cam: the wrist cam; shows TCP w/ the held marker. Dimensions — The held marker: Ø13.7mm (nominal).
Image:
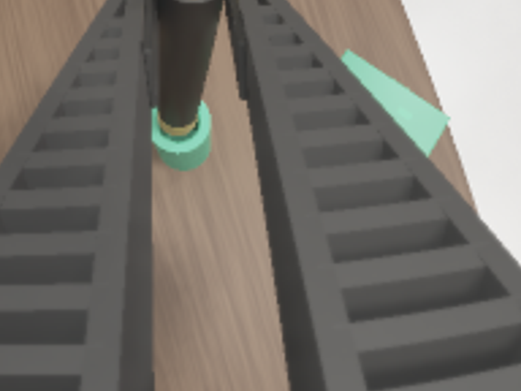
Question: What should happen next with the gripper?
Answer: Swing the held marker's upper end 4° to the left, pivoting on its leading end. Then slide it straight in.
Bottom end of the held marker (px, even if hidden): (177, 117)
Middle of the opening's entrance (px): (178, 121)
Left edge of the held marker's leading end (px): (160, 117)
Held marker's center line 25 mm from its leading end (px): (178, 100)
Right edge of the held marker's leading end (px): (193, 117)
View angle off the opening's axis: 12°
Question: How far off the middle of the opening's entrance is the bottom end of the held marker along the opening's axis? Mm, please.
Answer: Hard to tell when looking along the axis: roughly 0 to 14 mm. A look from the side would settle it.
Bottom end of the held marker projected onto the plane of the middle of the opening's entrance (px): (177, 120)
